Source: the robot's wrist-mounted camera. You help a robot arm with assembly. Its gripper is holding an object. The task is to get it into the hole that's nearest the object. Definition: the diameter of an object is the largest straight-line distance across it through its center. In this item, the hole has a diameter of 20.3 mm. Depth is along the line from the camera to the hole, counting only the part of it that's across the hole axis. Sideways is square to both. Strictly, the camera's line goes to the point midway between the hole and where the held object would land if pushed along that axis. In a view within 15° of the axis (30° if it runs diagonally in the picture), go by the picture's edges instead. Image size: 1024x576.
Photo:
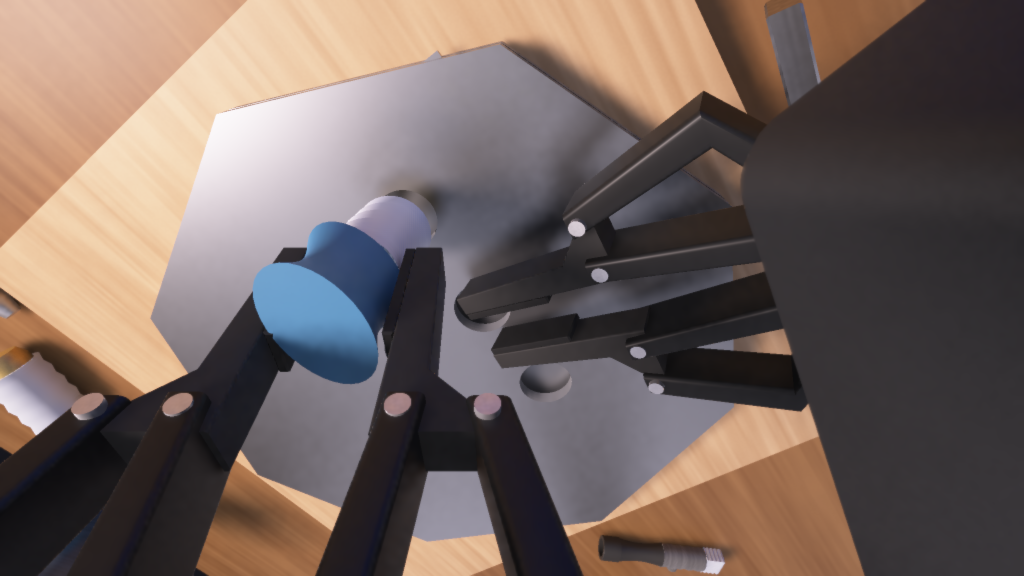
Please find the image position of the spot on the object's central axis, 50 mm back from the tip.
(343, 294)
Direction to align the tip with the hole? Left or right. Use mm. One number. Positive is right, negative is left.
+0.9
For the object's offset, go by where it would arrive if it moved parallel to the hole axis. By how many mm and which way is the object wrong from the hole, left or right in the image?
0.9 mm left
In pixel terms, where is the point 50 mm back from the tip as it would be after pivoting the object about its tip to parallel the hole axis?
(353, 310)
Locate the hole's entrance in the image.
(406, 219)
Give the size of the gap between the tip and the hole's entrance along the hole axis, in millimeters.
5.4 mm
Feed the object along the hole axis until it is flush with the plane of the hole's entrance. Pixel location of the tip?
(403, 218)
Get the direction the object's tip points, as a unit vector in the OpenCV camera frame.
[0.06, -0.43, 0.90]
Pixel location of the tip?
(400, 224)
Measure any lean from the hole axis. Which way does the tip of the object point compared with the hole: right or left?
Right
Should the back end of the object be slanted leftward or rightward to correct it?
It should be slanted rightward.
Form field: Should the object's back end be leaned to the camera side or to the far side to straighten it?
The back end should be leaned 3° to the far side.
